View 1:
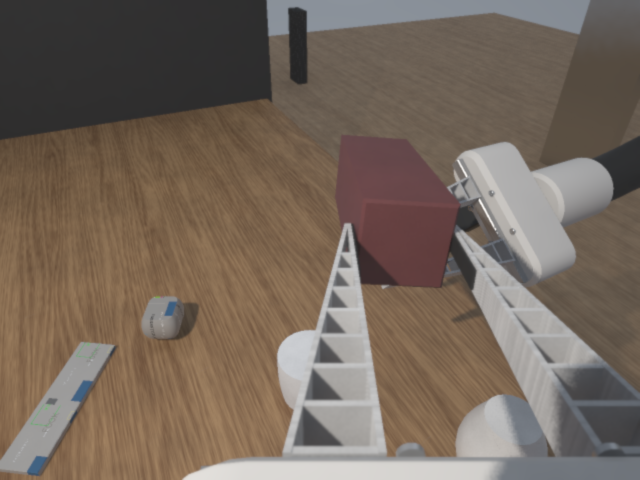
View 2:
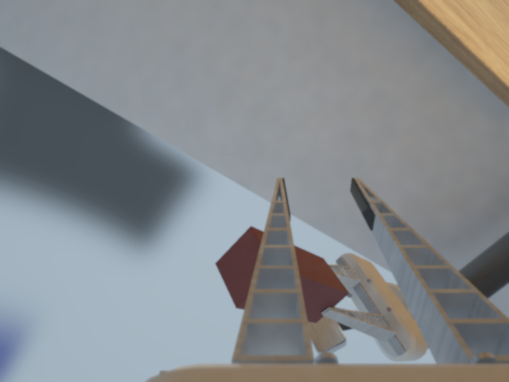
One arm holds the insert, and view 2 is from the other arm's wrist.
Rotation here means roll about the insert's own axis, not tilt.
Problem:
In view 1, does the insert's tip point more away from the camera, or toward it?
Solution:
away

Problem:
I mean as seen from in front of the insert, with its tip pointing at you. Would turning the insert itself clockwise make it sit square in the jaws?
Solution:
yes

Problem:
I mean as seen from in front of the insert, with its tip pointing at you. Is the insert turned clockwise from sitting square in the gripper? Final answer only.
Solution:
no
